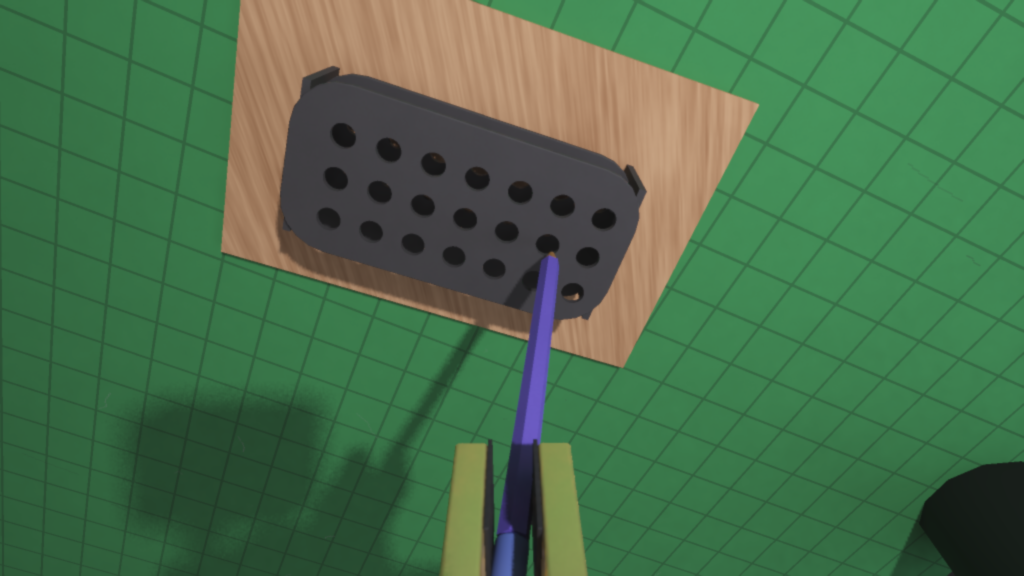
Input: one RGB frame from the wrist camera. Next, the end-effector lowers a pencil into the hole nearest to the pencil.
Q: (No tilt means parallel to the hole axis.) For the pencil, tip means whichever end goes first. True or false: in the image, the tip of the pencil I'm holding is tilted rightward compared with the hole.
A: True
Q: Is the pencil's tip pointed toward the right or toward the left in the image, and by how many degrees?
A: Toward the right, 5°
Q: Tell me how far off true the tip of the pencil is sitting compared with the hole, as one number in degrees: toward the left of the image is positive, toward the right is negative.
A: -5°
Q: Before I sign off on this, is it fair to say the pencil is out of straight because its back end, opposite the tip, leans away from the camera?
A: Yes
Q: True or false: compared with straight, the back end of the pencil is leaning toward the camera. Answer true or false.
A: false
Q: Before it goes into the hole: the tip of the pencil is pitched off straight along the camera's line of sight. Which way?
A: Toward the lens
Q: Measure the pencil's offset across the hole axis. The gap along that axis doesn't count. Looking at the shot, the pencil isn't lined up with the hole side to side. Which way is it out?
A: Right
